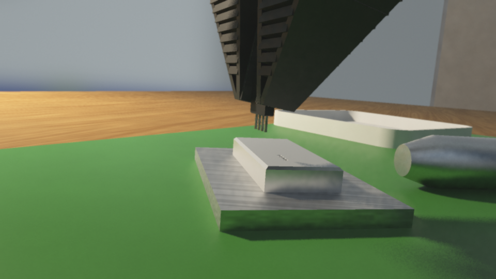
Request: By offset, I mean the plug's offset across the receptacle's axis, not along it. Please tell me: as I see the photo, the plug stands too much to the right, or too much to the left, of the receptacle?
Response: Too much to the left

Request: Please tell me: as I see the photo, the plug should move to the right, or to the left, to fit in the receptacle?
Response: To the right

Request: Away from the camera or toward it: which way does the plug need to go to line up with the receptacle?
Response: away
